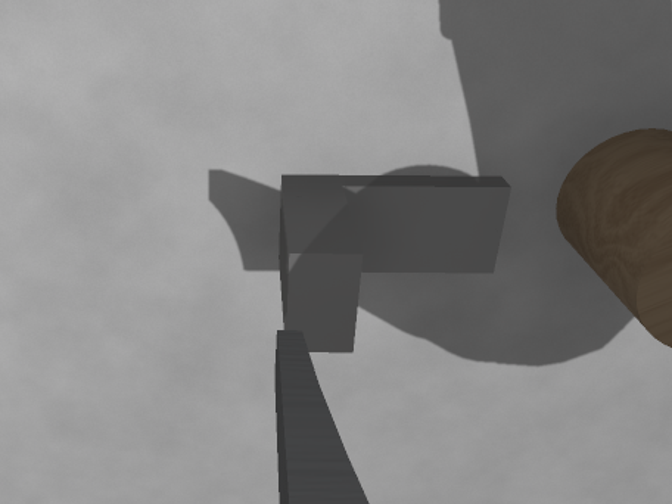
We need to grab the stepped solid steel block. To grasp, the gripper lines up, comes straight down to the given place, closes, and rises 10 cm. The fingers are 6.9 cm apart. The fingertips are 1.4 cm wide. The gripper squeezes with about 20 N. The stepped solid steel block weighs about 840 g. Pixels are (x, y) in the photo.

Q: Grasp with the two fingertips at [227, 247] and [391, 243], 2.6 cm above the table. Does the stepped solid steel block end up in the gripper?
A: Yes
